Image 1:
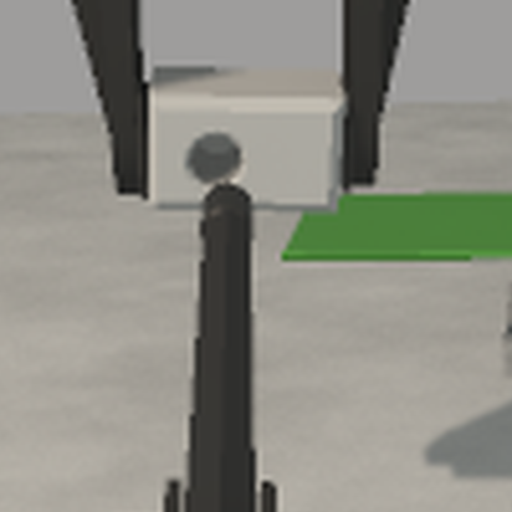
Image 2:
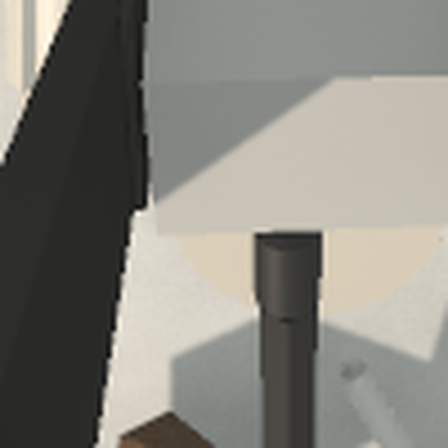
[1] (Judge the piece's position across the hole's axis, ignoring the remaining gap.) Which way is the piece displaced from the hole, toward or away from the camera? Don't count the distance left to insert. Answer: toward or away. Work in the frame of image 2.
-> away

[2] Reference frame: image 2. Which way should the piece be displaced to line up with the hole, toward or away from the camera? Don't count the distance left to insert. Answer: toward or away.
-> toward

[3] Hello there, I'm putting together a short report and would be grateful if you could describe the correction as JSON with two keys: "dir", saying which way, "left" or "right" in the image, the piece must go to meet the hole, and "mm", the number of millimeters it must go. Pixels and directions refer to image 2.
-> {"dir": "left", "mm": 2.0}
